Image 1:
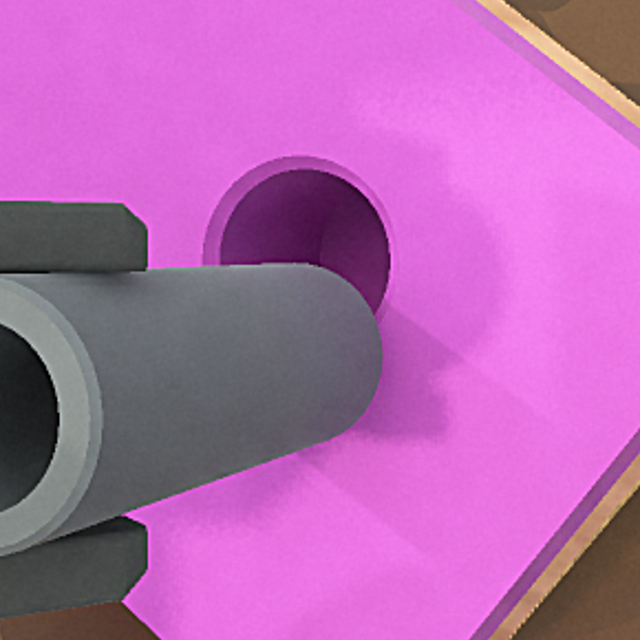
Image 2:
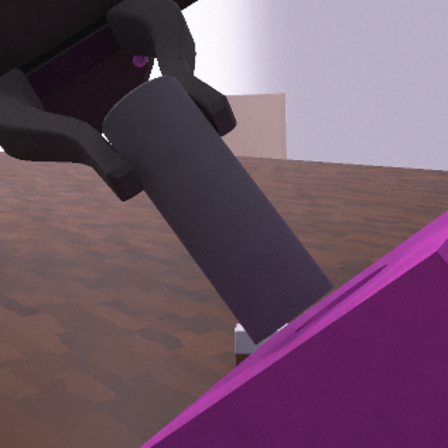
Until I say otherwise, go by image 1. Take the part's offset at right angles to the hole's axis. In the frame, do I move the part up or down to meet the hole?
up
